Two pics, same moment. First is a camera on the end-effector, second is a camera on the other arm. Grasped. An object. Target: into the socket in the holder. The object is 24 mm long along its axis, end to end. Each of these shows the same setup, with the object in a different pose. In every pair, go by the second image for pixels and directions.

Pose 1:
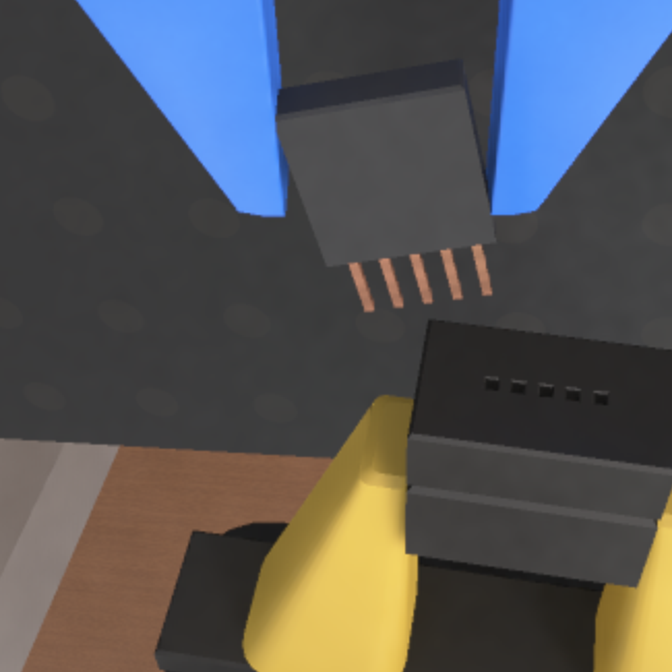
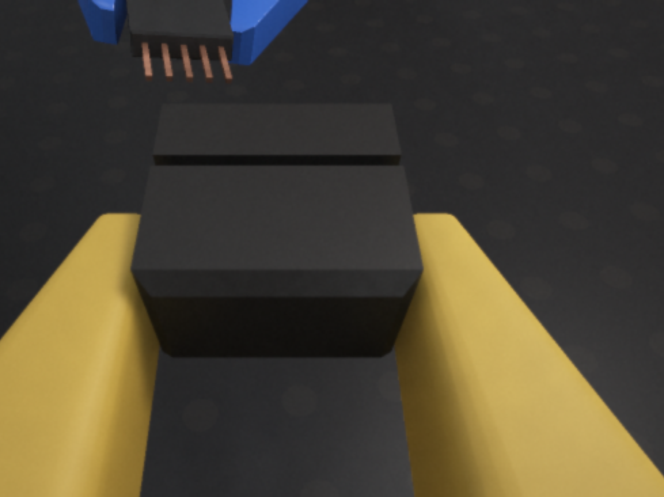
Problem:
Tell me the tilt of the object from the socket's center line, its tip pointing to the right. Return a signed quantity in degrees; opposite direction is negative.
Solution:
11.9
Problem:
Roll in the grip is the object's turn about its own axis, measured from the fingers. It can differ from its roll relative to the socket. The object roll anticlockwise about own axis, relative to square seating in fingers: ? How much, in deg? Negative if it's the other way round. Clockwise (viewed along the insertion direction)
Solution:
-0.1
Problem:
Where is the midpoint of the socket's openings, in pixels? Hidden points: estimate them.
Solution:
(277, 155)
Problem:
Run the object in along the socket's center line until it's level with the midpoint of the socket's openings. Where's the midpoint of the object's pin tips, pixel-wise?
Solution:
(179, 145)
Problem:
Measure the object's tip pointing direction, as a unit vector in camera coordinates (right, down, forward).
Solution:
[0.21, 0.84, -0.51]

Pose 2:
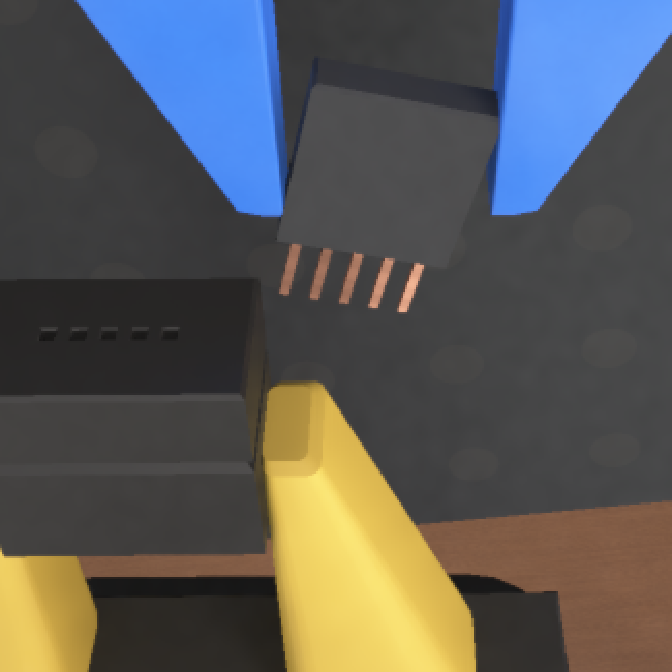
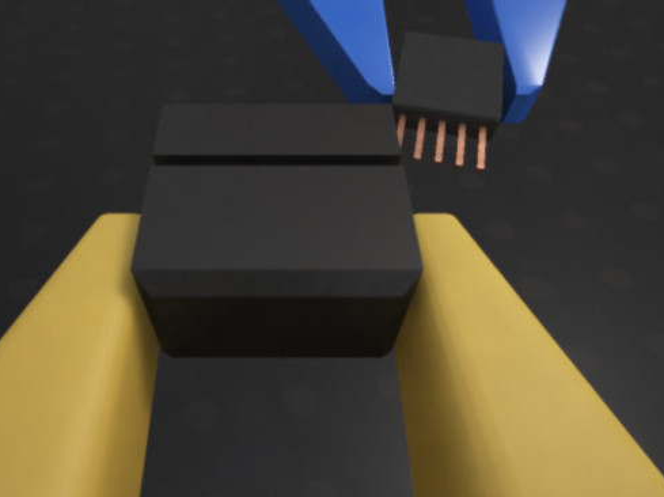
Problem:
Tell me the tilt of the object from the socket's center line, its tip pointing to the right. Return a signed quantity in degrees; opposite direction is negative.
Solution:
-13.7
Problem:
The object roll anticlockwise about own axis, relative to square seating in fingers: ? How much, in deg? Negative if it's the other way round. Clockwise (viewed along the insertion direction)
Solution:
-0.4
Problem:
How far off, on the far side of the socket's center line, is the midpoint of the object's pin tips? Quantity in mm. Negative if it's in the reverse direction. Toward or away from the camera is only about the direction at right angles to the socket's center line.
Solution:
7
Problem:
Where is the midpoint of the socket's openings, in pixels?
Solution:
(277, 155)
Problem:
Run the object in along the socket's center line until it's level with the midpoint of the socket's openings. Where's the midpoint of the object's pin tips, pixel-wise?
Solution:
(439, 171)
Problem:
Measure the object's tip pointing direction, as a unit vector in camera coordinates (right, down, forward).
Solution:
[-0.23, 0.86, -0.46]

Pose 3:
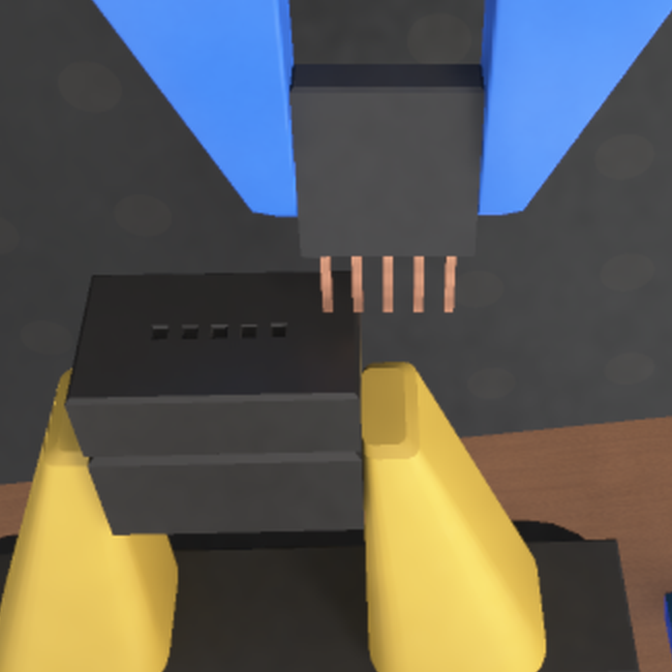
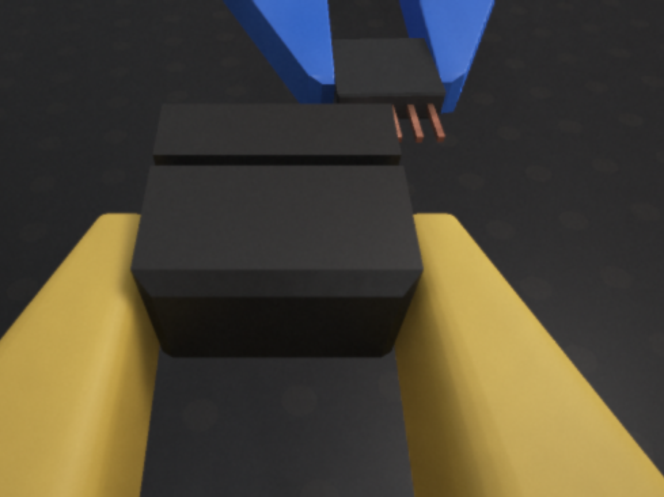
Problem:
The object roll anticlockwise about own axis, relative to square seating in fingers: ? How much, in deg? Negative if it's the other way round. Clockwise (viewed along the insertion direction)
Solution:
0.0
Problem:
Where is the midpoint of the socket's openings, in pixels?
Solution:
(277, 155)
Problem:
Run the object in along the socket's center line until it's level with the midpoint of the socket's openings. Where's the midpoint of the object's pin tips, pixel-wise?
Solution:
(401, 155)
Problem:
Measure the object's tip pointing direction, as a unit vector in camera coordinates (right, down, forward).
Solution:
[0.00, 0.79, -0.61]

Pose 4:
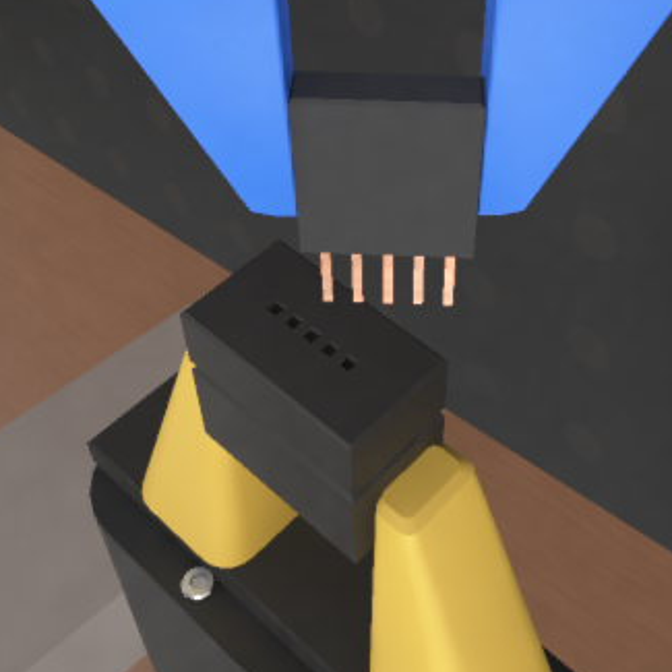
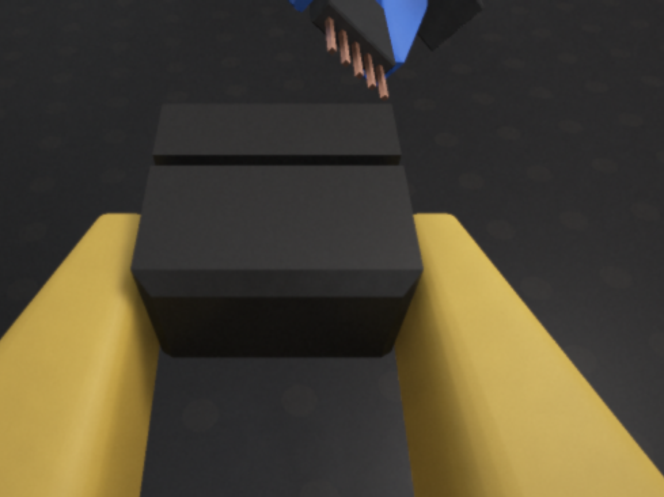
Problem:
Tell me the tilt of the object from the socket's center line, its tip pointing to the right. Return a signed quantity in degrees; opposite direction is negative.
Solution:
0.0
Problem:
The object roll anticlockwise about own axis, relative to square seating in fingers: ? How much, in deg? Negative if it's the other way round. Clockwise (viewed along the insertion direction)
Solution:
-2.9
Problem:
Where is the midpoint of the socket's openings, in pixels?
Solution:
(277, 155)
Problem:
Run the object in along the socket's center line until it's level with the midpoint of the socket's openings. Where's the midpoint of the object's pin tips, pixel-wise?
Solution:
(370, 151)
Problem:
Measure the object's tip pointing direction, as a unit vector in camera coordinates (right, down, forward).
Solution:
[0.00, 0.85, -0.53]

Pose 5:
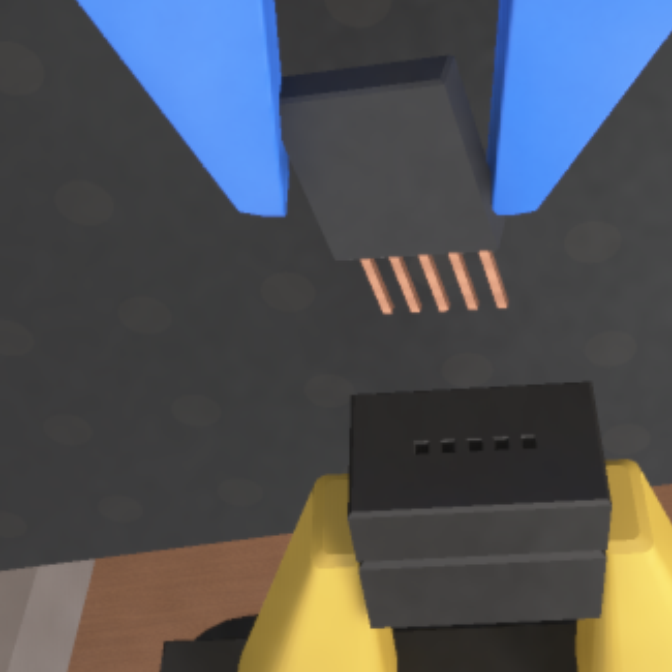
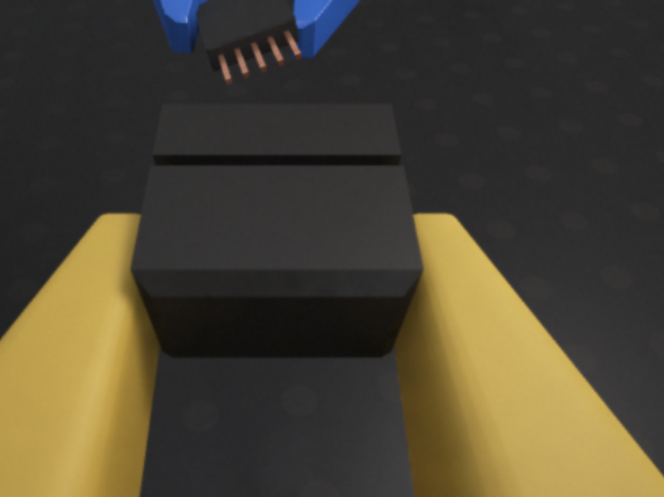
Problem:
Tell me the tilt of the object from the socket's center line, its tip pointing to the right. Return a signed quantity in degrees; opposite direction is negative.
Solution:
12.2
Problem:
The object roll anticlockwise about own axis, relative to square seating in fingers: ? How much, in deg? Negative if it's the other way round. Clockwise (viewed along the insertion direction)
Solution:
-14.1
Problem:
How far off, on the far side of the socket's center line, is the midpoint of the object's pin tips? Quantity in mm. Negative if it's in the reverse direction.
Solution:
1
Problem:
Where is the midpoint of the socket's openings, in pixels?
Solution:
(277, 155)
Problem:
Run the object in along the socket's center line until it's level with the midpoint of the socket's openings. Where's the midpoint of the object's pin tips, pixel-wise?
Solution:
(261, 161)
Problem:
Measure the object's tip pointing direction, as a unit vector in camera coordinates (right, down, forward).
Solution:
[0.21, 0.77, -0.60]
